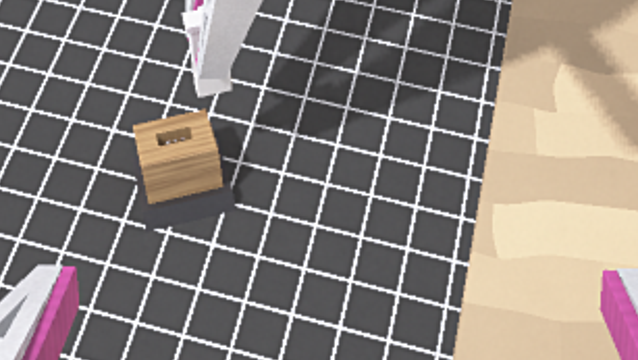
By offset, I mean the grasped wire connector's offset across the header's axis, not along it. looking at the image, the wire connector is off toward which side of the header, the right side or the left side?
the right side
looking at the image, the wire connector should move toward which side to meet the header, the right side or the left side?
the left side
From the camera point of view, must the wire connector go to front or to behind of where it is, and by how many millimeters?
To front, 2 mm
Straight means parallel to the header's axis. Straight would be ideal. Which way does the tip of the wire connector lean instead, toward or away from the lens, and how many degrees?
Away from the lens, 9.1°
